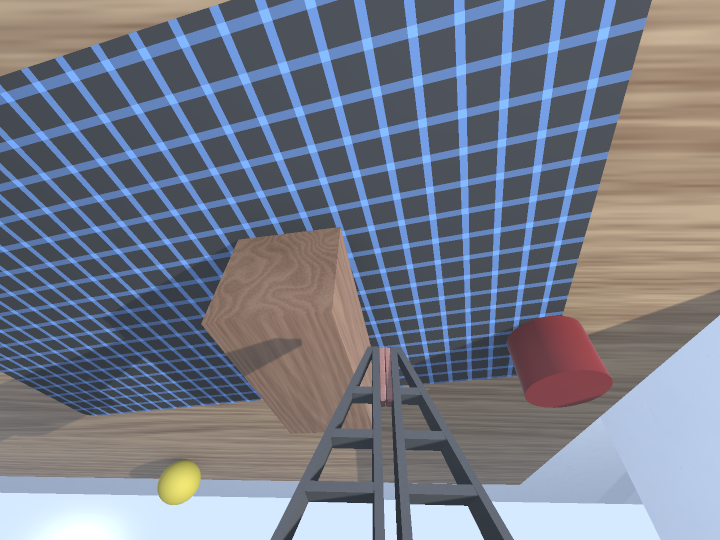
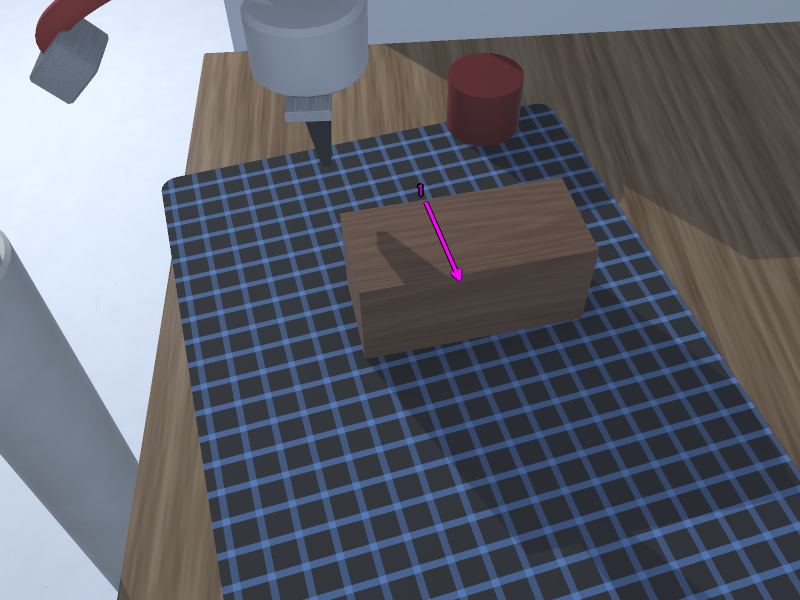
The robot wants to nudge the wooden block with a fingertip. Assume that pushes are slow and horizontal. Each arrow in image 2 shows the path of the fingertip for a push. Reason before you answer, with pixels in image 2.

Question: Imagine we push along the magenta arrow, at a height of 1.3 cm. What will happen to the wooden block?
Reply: Center of mass: (464, 267)
Path: (426, 203) to (459, 278)
The line of the push goes through the center of mass.
That leaves almost no lever to turn it.
Answer: It slides along with almost no turn.
